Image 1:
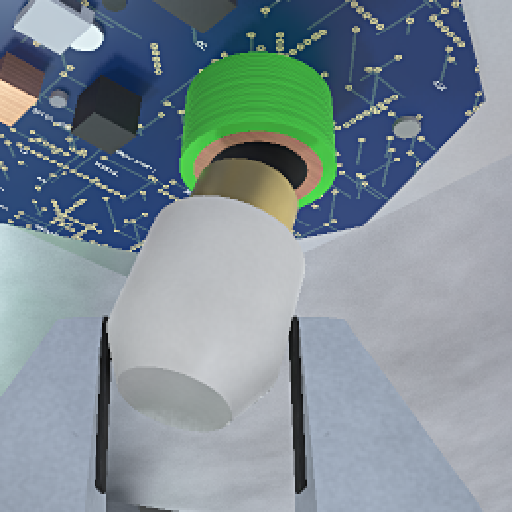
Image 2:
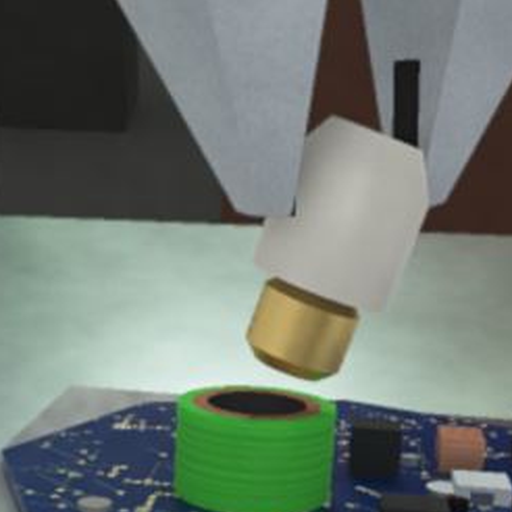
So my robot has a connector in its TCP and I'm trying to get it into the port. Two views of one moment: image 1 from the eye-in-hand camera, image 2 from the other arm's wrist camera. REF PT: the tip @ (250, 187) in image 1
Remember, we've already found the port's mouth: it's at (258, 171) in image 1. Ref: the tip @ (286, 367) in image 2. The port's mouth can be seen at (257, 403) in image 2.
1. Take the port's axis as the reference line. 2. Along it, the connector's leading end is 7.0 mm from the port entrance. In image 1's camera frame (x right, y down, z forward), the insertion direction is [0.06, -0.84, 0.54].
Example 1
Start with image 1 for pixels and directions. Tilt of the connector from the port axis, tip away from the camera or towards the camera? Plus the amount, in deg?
Away, 11.2°
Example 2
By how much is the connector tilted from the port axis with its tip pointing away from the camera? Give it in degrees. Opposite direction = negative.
+11.2
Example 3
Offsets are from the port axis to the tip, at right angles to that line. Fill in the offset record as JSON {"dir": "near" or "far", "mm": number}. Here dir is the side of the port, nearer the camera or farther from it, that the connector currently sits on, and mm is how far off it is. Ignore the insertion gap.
{"dir": "near", "mm": 5}
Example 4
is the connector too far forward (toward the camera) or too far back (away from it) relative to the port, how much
too far forward, 5 mm
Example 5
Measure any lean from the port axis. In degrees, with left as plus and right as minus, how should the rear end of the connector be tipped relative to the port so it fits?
-12.8°
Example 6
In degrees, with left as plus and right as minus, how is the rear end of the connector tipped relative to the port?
+12.8°
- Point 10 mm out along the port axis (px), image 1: (257, 222)
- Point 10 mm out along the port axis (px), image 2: (260, 343)
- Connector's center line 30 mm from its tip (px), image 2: (356, 187)
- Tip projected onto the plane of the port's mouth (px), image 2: (284, 409)
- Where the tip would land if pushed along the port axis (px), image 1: (251, 151)
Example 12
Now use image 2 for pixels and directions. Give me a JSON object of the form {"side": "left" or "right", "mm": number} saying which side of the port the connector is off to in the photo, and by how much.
{"side": "right", "mm": 4}
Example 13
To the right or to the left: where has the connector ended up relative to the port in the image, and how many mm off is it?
To the right, 4 mm
